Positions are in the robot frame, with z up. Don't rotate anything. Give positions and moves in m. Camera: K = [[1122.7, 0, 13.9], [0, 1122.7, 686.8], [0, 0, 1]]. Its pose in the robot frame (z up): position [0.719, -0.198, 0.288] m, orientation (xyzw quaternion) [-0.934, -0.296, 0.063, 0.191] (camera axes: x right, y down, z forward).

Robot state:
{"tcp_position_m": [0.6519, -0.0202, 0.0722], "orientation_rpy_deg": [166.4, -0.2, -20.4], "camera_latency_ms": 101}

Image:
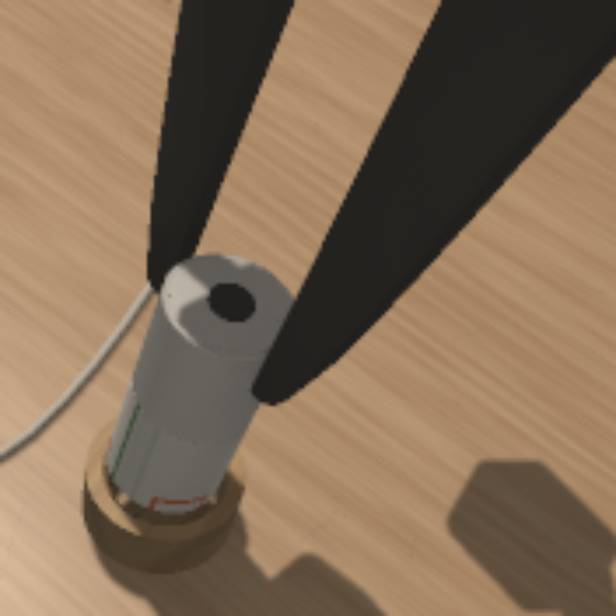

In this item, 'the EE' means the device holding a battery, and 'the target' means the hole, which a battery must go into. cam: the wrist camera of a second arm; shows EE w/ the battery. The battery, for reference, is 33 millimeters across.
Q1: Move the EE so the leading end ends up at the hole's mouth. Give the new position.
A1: [0.6524, -0.0192, 0.0687]
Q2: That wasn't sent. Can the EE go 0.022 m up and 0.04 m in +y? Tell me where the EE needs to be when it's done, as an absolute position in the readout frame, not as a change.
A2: [0.6519, 0.0198, 0.0942]
